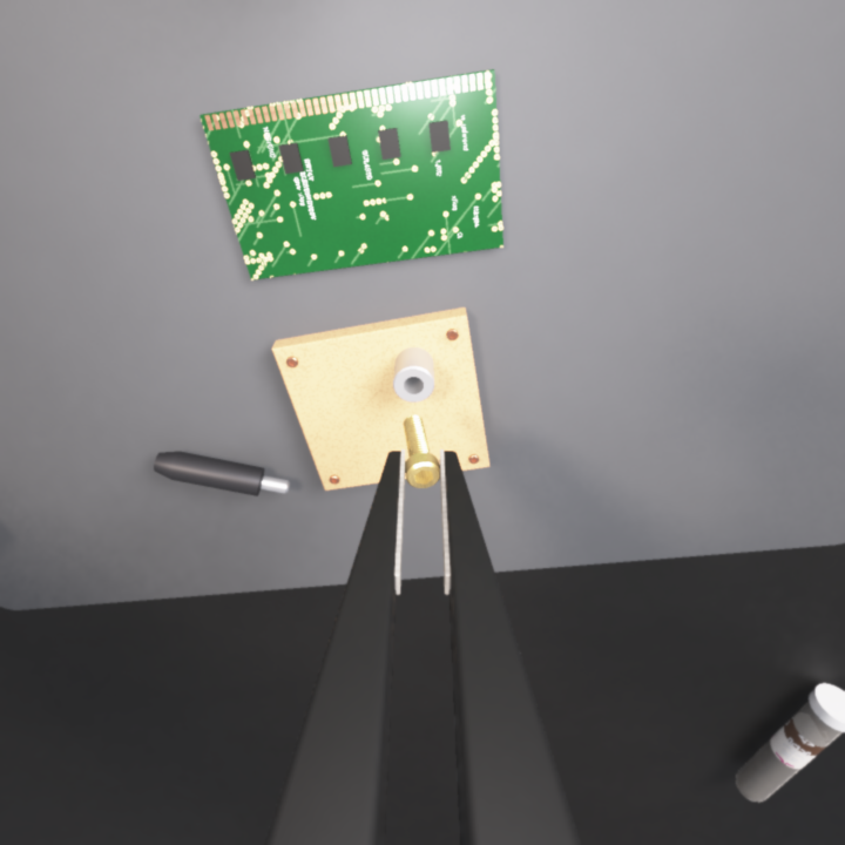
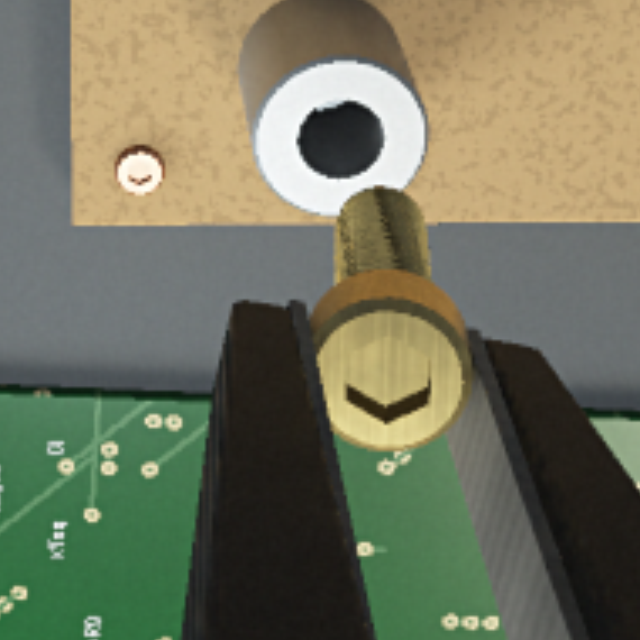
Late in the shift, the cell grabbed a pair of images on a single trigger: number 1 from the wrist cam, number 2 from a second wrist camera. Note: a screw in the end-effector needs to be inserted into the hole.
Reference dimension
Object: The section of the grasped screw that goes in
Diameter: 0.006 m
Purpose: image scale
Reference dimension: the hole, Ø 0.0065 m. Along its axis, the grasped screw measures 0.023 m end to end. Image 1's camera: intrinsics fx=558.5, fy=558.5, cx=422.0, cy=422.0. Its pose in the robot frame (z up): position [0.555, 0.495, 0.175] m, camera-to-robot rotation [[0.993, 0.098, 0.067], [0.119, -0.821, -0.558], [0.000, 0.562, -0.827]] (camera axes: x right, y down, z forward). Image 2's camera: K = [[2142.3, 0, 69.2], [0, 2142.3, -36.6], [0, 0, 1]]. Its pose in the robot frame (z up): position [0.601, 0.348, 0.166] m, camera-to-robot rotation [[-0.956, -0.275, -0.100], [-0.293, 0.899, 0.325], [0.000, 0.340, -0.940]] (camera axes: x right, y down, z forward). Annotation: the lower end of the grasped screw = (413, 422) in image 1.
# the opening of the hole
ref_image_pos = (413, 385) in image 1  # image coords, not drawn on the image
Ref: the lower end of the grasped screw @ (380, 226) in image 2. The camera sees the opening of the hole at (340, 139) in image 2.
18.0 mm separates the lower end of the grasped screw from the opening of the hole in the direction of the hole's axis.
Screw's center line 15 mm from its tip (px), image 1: (419, 456)
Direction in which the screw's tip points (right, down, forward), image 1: [-0.14, -0.61, 0.78]
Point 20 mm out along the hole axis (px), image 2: (377, 268)
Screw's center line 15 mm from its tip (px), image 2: (384, 319)
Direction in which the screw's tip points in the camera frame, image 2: [0.12, -0.25, 0.96]
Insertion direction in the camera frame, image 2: [0.00, -0.34, 0.94]
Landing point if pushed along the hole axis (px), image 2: (346, 114)
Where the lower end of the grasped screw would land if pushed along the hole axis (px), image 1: (413, 391)
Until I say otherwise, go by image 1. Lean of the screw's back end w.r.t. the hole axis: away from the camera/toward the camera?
Away
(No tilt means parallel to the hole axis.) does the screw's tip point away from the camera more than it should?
no
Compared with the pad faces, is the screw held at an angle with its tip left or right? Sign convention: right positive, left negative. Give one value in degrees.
-7.8
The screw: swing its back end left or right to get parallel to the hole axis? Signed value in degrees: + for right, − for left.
-7.9
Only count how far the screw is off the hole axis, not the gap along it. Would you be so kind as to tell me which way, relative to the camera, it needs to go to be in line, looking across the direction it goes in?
Toward the camera
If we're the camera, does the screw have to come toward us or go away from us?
toward us
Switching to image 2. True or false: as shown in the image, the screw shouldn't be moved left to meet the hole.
False
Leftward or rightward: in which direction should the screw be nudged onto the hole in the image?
Leftward
